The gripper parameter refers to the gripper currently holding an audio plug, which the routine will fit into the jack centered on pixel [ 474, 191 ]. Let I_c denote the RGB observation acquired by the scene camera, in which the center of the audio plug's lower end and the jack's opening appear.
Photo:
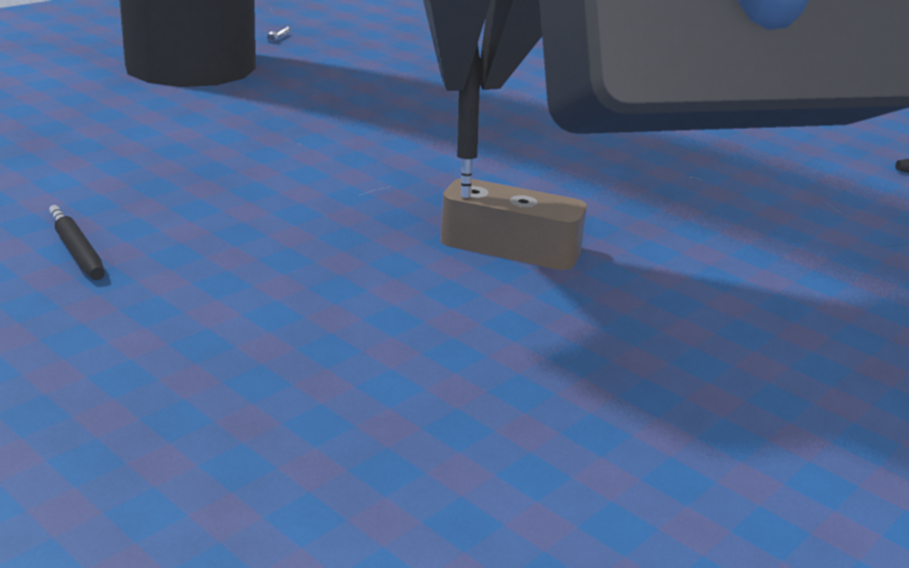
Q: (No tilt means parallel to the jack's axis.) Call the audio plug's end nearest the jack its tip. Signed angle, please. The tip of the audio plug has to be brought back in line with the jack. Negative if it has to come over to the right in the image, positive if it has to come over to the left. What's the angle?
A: 2°
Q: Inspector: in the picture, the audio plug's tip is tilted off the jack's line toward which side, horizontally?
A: Right
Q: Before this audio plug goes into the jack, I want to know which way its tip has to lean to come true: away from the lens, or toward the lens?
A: Away from the lens
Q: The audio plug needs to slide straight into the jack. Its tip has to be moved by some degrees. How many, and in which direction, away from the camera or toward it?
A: 8 degrees, away from the camera.
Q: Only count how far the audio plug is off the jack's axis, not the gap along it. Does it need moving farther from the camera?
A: Yes.
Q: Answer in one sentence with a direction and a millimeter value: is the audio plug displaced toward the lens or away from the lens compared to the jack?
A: It is displaced 5.9 mm toward the lens.
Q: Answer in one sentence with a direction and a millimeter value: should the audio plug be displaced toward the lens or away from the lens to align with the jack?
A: It should be displaced 5.9 mm away from the lens.
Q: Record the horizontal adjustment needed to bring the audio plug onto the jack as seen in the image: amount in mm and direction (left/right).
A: 2.8 mm right
